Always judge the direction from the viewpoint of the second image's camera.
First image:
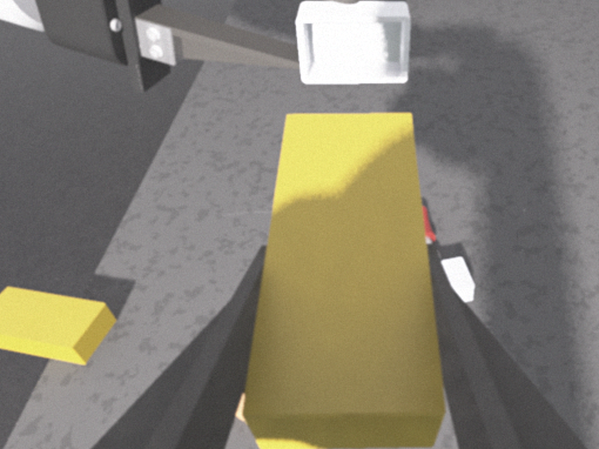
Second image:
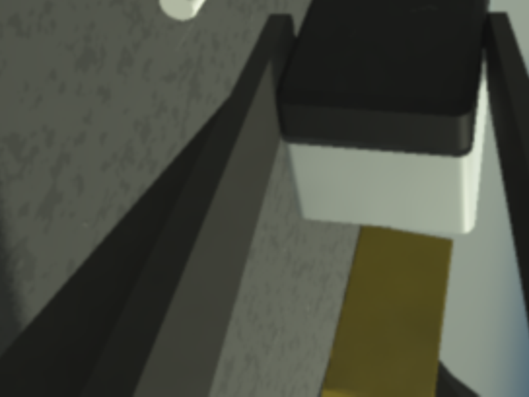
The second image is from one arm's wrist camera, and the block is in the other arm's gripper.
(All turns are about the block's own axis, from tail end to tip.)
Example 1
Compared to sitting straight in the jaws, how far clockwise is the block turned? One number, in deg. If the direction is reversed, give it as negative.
0.0
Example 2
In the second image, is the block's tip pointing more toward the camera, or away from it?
Toward
